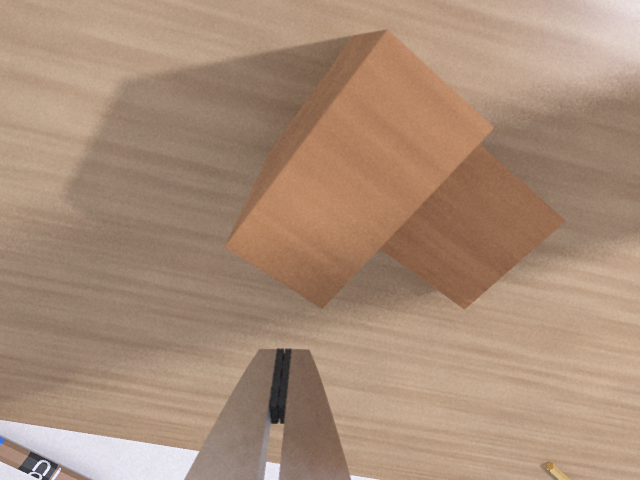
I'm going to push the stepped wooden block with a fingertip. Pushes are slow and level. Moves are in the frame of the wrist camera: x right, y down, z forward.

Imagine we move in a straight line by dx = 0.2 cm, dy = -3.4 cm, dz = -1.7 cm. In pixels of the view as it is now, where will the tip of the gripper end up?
(287, 233)

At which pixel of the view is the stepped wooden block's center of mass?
(385, 172)

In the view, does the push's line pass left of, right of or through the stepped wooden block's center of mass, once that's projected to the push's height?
Left of it

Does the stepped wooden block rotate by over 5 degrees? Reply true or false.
true

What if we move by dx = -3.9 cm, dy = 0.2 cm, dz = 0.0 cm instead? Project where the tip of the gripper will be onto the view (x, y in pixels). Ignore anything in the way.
(145, 364)

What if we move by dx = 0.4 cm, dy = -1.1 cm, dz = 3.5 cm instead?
(304, 298)
